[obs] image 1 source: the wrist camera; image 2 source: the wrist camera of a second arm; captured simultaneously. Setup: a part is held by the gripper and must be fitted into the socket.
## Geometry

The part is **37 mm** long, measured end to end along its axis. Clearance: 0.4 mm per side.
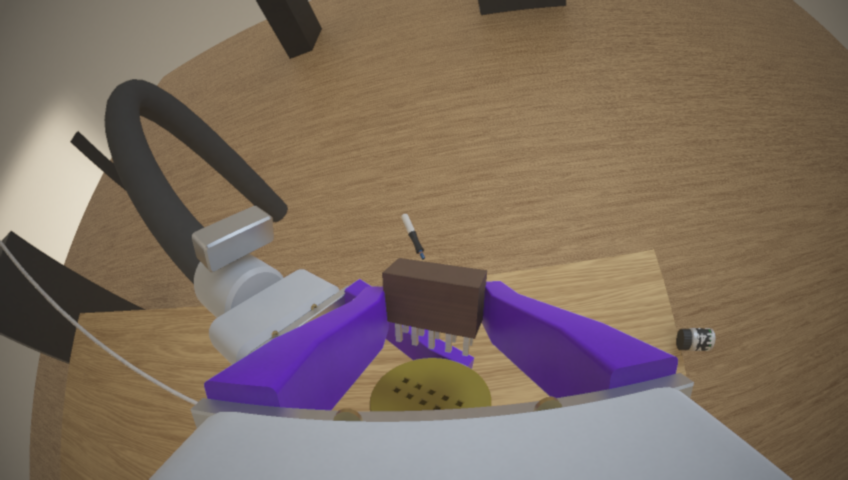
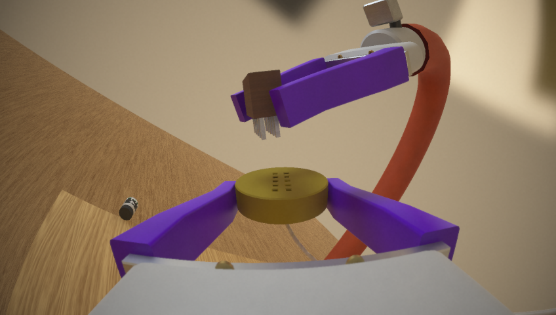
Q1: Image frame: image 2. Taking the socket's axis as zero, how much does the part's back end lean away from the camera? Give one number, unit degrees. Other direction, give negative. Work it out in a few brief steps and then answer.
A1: If it were straight, the part would be seen about 82° from end-on
It's seen about 81° from end-on
Its back end leans 82 - 81 = 1° toward the camera, so its leading end points away from the camera
Answer: -1
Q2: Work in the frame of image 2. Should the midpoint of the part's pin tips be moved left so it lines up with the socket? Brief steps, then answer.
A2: Leading end at x=266, y=134, socket at x=281, y=180
Gap along the axis ≈ 30.5 mm
Pushed straight in, it lands at x=267, y=181
Its miss has a component of 13.4 px left
Scale that way ≈ 1.54 px/mm
Offset = 13.4 / 1.54 = 8.7 mm
Answer: No
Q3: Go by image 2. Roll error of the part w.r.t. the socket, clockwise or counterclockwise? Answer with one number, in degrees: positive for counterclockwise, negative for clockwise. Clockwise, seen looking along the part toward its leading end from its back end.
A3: 12
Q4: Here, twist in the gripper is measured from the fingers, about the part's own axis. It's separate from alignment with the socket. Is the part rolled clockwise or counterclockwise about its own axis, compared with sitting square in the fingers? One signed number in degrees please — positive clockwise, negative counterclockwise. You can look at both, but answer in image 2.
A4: 21
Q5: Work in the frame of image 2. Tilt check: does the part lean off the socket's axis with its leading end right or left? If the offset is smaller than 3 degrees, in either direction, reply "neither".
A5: Right
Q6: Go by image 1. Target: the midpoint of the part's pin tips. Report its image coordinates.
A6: x=434, y=342
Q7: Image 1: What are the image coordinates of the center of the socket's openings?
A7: x=427, y=396
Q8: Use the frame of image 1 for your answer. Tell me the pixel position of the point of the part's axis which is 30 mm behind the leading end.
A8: x=435, y=285
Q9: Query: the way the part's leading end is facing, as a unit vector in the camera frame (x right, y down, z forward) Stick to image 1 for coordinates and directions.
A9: [0.00, 0.94, 0.35]
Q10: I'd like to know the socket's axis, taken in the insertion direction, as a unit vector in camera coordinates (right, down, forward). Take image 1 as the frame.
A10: [0.03, 0.90, 0.43]
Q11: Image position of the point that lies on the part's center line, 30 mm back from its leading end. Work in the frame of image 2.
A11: x=259, y=86
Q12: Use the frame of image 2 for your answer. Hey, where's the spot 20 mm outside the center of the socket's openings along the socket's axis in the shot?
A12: x=280, y=150
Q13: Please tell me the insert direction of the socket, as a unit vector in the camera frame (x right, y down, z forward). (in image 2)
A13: [0.02, 0.97, 0.25]
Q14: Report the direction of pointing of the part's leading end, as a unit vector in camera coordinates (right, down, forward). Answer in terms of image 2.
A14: [0.12, 0.96, 0.27]
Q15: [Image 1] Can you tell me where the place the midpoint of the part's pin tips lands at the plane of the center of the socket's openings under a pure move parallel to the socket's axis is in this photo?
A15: x=436, y=385
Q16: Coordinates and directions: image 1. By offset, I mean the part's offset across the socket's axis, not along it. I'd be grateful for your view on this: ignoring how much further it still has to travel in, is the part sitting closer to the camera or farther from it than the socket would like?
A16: farther
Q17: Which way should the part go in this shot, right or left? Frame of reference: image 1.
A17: It should go left.
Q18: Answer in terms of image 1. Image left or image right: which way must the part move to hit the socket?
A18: Image left
